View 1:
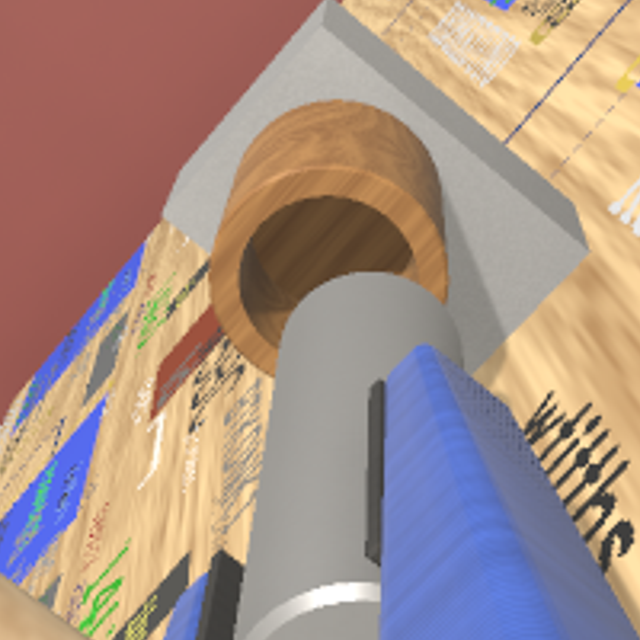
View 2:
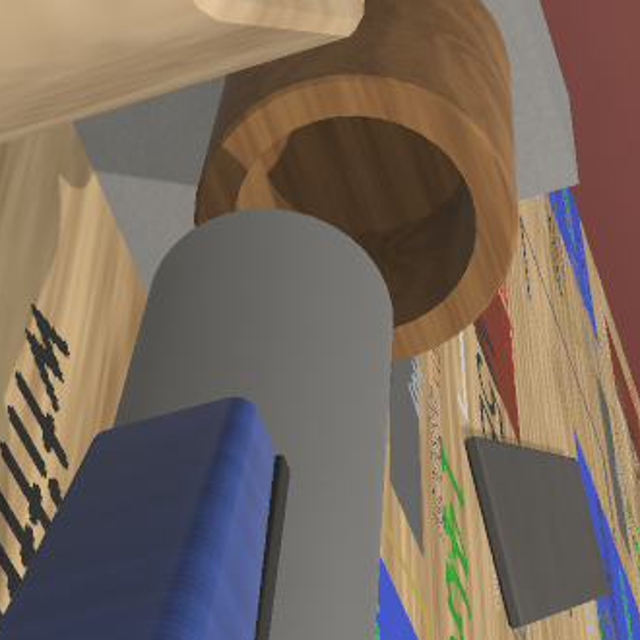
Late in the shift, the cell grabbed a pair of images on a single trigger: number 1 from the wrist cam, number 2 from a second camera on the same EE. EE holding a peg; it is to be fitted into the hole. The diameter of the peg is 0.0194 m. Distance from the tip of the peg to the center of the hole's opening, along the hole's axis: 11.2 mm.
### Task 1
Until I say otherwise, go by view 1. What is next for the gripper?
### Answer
Shift the peg 5.2 mm left and 3.9 mm to the near side. Then slide it straight in.
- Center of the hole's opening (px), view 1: (328, 282)
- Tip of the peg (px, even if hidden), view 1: (370, 355)
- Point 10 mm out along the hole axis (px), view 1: (324, 313)
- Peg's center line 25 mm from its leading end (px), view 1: (368, 455)
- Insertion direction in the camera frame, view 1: [0.06, -0.36, 0.93]
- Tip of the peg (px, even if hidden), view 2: (270, 313)
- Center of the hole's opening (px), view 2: (354, 227)
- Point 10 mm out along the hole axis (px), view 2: (349, 285)
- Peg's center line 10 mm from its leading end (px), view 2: (259, 379)
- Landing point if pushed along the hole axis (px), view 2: (281, 248)
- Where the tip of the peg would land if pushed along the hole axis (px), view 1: (372, 318)

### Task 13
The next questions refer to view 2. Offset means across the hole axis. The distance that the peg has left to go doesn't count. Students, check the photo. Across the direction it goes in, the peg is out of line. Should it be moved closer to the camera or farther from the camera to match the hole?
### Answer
Closer
